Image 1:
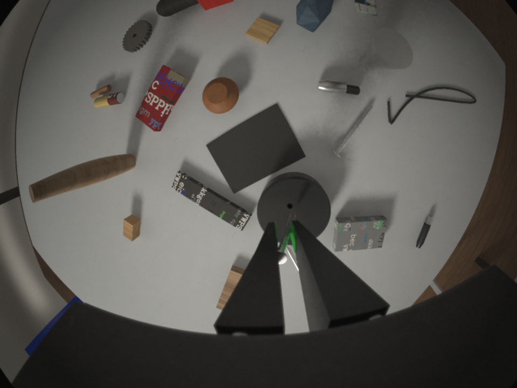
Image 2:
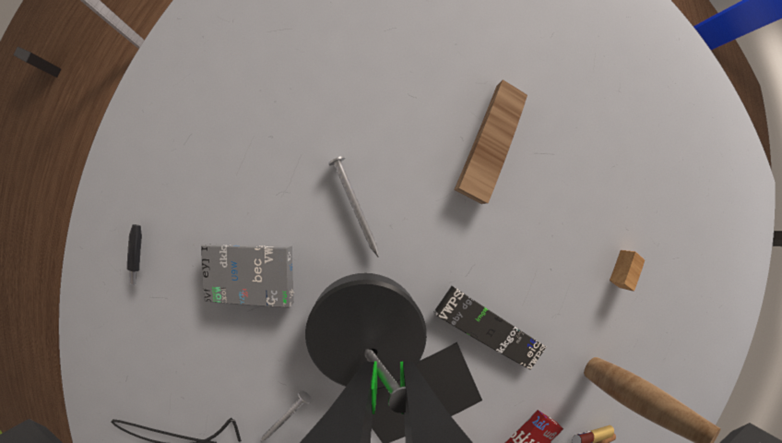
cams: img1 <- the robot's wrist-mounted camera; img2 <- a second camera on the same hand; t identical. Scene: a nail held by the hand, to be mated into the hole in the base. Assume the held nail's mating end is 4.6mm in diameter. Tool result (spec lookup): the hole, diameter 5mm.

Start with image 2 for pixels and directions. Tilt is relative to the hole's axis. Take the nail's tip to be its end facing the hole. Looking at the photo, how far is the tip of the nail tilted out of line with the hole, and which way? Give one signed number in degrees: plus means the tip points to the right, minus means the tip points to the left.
-11°

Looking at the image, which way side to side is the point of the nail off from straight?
Left

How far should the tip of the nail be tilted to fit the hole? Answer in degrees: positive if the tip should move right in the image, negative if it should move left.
+11°

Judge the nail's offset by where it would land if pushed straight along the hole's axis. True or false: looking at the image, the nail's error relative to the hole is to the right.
False

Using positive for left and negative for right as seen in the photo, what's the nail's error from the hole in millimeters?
+3.6 mm

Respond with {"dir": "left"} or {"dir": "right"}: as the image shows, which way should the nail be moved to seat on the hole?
{"dir": "right"}

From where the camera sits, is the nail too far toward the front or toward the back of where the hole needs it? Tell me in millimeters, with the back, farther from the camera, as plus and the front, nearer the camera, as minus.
-3.5 mm

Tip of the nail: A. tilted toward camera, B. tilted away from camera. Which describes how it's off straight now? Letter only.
B

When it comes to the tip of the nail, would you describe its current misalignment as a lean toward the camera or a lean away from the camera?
Away
